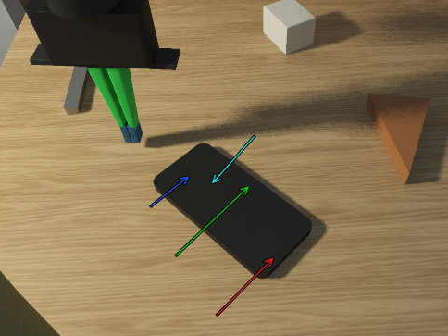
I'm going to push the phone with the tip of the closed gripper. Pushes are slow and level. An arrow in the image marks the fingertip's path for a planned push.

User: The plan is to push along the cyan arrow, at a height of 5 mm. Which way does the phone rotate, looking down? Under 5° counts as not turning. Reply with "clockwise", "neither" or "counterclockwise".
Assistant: counterclockwise
